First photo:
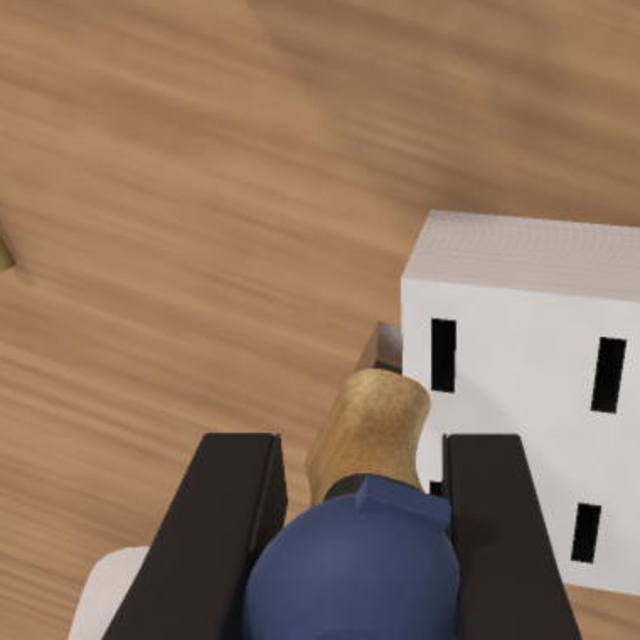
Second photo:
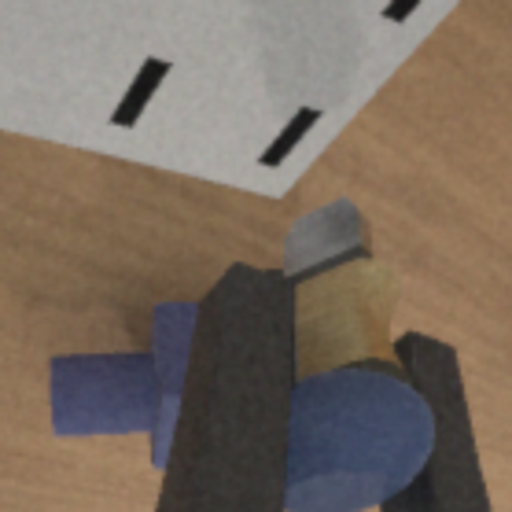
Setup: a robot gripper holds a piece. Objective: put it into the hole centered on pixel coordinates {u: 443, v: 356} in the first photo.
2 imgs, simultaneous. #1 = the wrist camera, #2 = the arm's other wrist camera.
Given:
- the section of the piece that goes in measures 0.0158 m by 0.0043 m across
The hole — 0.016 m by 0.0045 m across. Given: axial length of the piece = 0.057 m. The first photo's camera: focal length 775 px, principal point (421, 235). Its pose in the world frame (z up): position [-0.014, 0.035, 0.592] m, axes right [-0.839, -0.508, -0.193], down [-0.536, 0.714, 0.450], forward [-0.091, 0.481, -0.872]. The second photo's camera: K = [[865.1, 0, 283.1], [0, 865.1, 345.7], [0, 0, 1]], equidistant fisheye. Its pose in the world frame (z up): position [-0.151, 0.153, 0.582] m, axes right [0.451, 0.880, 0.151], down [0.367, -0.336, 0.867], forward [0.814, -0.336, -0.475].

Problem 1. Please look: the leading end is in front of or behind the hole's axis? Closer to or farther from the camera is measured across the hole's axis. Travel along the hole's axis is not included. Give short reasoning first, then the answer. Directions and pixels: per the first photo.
The first photo: leading end at (374, 347), hole at (443, 356)
The second photo: leading end at (324, 212), hole at (288, 138)
Let g be the gap along the axis, d the offset away from the first photo's camera, and s the offset to the right in the first photo
s ≈ -11.9 mm
In the first photo it looks 1.9 mm out along the axis: 0.6 g + 0.8 d + 0.06 s = 1.9
In the second photo it looks 14.6 mm out along the axis: 0.75 g - 0.37 d - 0.55 s = 14.6
Solving: g = 9.0 mm, d = -3.5 mm
=> In front
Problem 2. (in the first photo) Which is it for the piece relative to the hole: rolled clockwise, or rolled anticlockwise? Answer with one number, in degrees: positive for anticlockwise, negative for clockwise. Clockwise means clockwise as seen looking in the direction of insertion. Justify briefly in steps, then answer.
Across its leading end, its midline runs from (366, 345) to (382, 350)
Matched to the hole, that would run from (365, 347) to (382, 347)
So it's rolled about 24° clockwise
=> -24
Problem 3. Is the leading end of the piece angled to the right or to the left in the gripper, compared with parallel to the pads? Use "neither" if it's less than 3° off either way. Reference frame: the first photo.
neither
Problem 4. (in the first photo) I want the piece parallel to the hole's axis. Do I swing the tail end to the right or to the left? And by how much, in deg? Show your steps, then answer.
Leading end at (374, 347)
50 mm back along its center line: (349, 621)
If it were straight, that would be at (264, 605)
The difference has a component of 85.9 px to the right
At about 8.96 px/mm, that's 85.9 / 8.96 = 9.6 mm
Its tail end leans asin(9.6 / 50) = 11° that way, so its leading end points to the left
=> 11° left
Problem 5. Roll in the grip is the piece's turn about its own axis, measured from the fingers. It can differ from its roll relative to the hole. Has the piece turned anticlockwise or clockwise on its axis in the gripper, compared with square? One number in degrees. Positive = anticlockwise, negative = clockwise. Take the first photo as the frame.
-24
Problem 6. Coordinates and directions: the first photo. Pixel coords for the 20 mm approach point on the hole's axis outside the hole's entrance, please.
(422, 431)
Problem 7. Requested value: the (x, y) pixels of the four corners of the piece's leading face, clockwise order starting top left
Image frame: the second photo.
(296, 219), (345, 195), (353, 204), (304, 228)
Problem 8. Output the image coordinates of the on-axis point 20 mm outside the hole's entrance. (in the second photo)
(307, 227)
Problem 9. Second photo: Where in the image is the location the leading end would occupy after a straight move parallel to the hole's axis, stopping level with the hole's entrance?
(316, 175)
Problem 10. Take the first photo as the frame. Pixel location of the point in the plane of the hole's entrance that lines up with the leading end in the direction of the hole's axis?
(386, 318)
